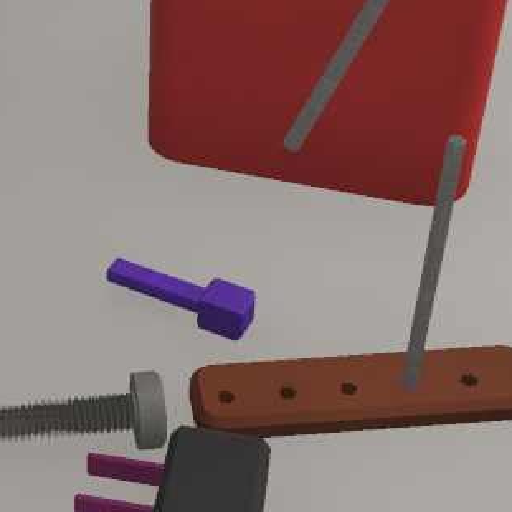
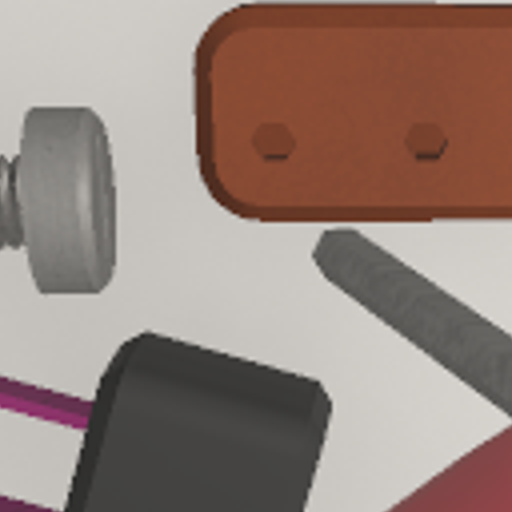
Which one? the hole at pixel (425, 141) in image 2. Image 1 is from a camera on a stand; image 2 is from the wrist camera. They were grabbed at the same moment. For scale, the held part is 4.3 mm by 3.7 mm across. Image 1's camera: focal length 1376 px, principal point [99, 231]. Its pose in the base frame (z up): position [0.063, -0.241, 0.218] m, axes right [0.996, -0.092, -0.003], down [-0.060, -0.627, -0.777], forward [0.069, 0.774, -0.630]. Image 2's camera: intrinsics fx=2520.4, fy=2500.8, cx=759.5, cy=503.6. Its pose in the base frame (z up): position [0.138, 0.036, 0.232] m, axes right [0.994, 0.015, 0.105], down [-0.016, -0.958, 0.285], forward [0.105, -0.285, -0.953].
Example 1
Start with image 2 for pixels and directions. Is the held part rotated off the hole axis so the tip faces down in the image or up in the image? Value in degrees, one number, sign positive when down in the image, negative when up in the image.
-4
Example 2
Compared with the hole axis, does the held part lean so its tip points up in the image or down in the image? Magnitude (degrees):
Up, 4 degrees
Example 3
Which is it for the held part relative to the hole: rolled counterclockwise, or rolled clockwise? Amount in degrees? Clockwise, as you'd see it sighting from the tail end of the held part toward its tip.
0 degrees
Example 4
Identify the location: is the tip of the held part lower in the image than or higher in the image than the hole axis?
Higher
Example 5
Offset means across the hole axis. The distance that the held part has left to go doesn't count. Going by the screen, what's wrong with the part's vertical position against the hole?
It's high
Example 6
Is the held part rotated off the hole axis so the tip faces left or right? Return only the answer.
Left
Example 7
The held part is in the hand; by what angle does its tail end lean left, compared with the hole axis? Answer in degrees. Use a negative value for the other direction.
-21
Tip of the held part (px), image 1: [290, 146]
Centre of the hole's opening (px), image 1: [287, 392]
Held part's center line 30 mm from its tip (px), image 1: [356, 37]
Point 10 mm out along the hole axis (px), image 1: [290, 364]
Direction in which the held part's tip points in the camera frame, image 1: [-0.36, 0.71, 0.60]
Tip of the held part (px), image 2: [337, 252]
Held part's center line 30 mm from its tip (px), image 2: [483, 356]
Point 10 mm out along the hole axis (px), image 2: [423, 156]
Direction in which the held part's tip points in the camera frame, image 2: [-0.46, -0.31, 0.83]
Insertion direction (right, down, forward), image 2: [-0.11, -0.29, 0.95]
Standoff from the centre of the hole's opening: 74.7 mm
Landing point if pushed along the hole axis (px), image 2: [376, 116]
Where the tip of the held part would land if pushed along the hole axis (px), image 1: [265, 386]
